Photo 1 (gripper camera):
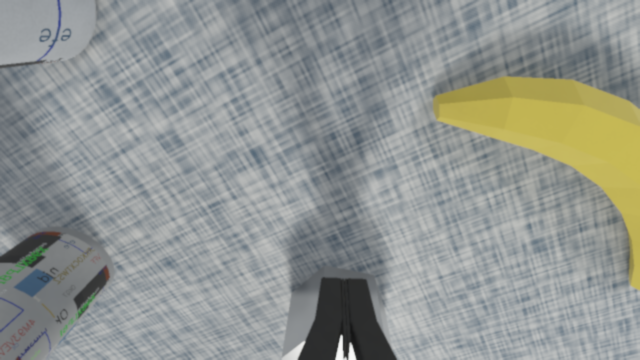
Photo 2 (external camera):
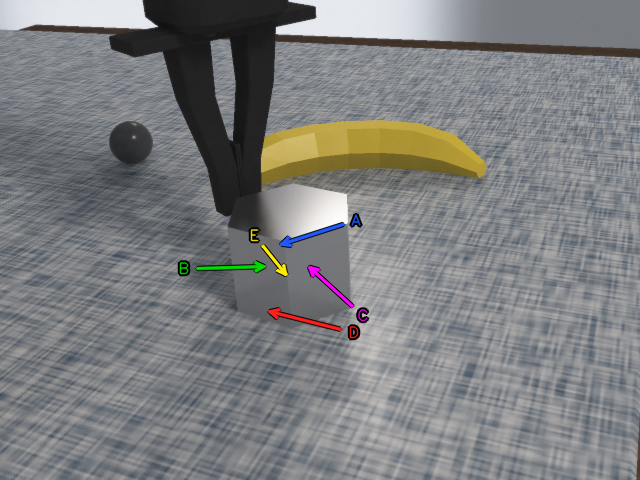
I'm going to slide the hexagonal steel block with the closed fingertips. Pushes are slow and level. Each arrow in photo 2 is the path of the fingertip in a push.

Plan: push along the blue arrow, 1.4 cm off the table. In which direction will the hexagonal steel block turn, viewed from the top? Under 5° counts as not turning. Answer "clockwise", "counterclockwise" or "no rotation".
counterclockwise
